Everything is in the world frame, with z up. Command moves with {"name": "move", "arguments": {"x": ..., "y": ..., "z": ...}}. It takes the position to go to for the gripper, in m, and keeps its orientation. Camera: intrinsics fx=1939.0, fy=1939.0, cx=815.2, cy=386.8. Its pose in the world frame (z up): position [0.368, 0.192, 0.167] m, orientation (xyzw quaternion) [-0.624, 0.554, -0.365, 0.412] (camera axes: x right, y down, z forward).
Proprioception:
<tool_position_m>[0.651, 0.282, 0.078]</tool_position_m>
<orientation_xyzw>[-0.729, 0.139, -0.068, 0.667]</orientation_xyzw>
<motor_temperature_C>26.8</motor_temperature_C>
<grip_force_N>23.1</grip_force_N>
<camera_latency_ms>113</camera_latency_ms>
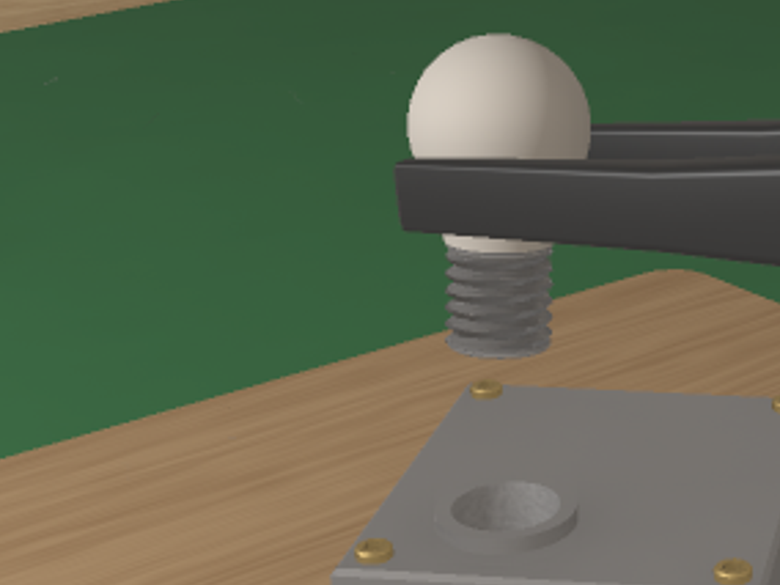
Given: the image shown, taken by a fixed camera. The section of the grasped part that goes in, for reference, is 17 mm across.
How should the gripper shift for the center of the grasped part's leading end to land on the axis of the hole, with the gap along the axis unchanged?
{"name": "move", "arguments": {"x": 0.654, "y": 0.283, "z": 0.078}}
